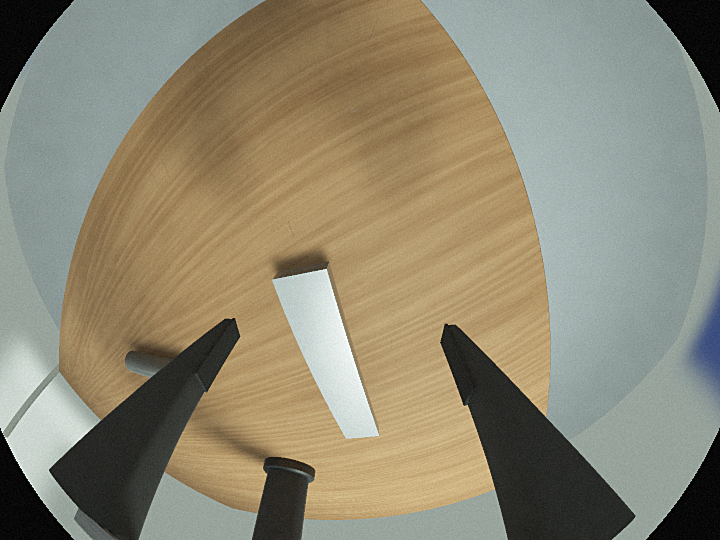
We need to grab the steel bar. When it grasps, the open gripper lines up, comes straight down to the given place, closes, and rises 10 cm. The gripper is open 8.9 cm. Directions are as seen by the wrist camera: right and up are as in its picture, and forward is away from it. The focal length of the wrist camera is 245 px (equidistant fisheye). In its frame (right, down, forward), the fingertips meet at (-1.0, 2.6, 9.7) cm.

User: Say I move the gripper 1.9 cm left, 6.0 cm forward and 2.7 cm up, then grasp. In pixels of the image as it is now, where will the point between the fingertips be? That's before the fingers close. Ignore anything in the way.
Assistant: (315, 268)

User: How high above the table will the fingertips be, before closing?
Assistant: 0.9 cm

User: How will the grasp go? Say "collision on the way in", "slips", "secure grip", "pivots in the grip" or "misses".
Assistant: slips
